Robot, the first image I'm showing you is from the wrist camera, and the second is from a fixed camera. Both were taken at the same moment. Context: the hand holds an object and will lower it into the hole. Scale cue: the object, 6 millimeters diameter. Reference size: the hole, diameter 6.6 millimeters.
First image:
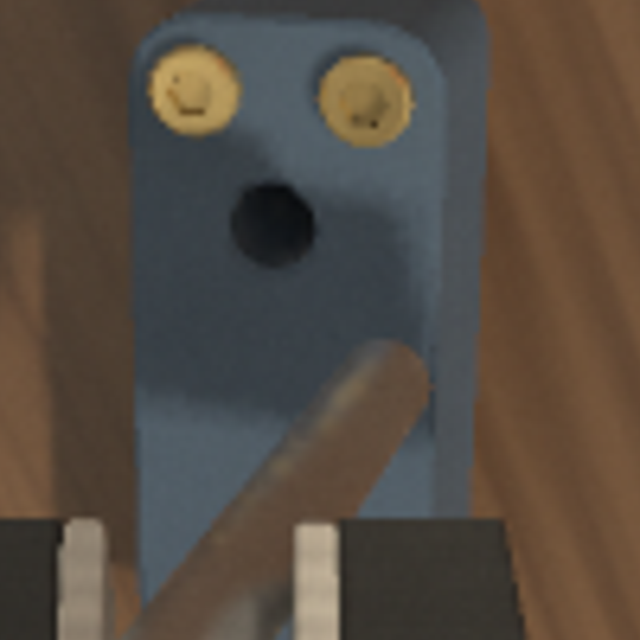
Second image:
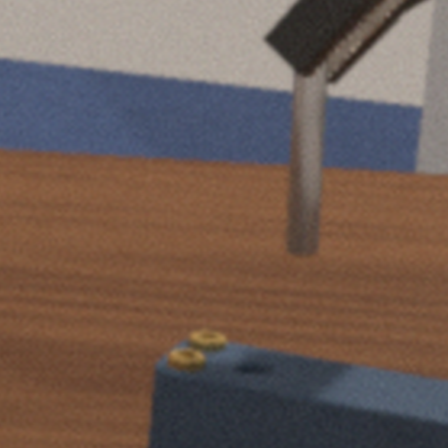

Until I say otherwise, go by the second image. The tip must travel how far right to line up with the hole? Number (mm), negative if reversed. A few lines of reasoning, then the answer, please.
Tip at (301, 251), hole at (251, 367)
Gap along the axis ≈ 18.8 mm
Pushed straight in, it lands at (291, 352)
Its miss has a component of 38.3 px right
Scale that way ≈ 5.63 px/mm
Offset = 38.3 / 5.63 = 6.8 mm
Answer: -6.8
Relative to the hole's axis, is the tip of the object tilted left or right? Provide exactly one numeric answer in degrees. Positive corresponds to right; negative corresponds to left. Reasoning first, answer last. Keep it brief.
Tip at (301, 251)
30 mm back along its center line: (310, 89)
If it were straight, that would be at (317, 88)
The difference has a component of 7.4 px left
At about 5.67 px/mm, that's 7.4 / 5.67 = 1.3 mm
Its tail end leans asin(1.3 / 30) = 2° that way, so its tip points right
Answer: 2
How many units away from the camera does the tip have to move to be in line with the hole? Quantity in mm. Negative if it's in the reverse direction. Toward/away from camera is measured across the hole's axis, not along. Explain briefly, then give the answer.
The second image: tip at (301, 251), hole at (251, 367)
The first image: tip at (386, 381), hole at (270, 228)
Let g be the gap along the axis, d the offset away from the second image's camera, and s the offset to the right in the second image
s ≈ 6.8 mm
In the second image it looks 21.3 mm out along the axis: 0.95 g + 0.3 d = 21.3
In the first image it looks 2.6 mm out along the axis: 0.36 g - 0.74 d + 0.57 s = 2.6
Solving: g = 19.0 mm, d = 10.9 mm
Answer: -10.9
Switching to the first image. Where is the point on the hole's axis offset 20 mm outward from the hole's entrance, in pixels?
(197, 314)
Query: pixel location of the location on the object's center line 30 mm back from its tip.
(254, 564)
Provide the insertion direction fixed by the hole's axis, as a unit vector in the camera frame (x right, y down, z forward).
[0.25, -0.38, 0.89]
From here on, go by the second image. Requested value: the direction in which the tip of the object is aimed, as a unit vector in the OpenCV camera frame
[-0.04, 0.97, 0.22]
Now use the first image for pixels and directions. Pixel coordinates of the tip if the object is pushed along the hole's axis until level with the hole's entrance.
(434, 292)
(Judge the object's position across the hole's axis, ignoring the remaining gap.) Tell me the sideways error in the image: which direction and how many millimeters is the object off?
Right, 12.3 mm
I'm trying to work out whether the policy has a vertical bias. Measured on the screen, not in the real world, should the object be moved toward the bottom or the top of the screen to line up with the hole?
Top
